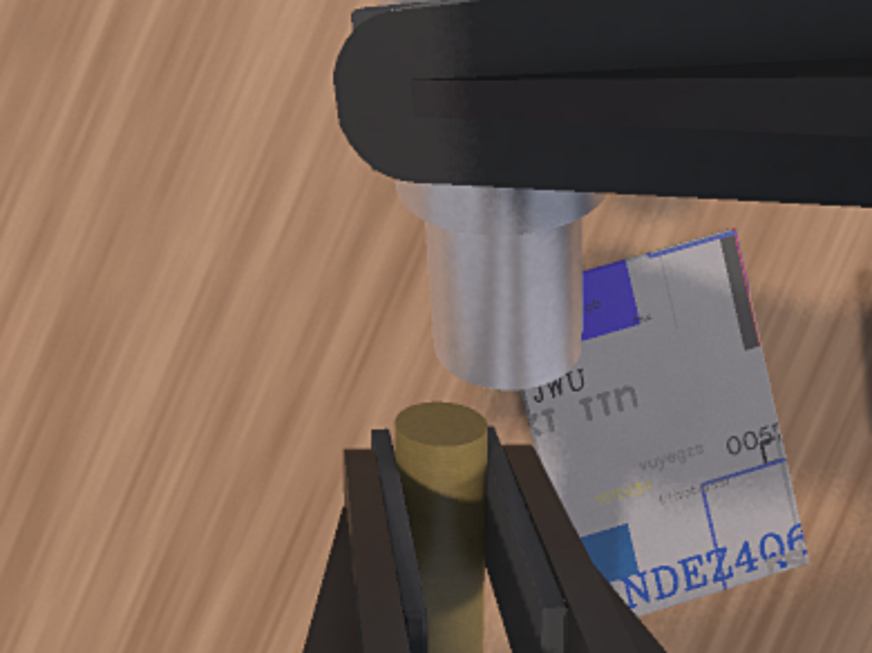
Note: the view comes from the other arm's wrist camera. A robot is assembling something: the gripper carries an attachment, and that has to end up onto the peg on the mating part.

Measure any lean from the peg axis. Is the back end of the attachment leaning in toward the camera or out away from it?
toward
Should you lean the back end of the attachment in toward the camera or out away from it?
away
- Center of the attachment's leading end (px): [506, 345]
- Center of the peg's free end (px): [440, 423]
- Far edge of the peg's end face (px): [442, 401]
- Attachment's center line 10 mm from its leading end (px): [504, 268]
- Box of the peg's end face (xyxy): [394, 401, 487, 446]
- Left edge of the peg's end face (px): [394, 420]
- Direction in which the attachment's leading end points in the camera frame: [0.15, 0.86, 0.49]
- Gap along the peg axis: 10 mm
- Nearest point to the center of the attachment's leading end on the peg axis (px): [441, 341]
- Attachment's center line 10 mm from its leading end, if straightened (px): [508, 258]
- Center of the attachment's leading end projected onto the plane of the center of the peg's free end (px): [504, 427]
